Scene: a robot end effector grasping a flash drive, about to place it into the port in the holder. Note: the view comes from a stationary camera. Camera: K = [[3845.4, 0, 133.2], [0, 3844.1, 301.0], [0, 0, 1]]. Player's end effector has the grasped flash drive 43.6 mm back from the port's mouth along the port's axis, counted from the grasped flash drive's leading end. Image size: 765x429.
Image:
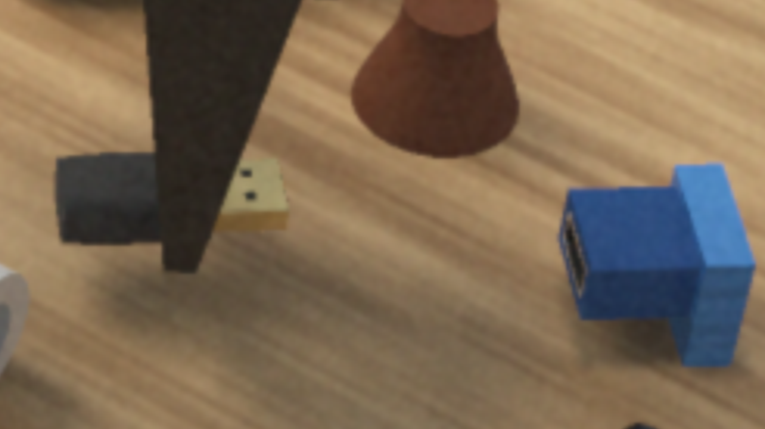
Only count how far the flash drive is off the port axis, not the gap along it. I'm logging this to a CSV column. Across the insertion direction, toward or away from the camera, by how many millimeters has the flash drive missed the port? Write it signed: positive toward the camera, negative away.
-11.1
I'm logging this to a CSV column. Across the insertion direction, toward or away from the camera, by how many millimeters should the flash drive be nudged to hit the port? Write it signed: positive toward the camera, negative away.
11.1
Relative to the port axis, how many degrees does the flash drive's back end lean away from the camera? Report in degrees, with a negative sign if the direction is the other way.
0
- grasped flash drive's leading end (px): [283, 194]
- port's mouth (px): [574, 254]
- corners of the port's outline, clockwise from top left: [569, 216], [584, 270], [580, 292], [564, 238]
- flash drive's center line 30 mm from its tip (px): [92, 199]
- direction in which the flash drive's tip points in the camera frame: [0.99, -0.03, 0.13]
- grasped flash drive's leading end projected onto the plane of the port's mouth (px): [555, 186]
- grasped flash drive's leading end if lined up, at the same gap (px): [297, 262]
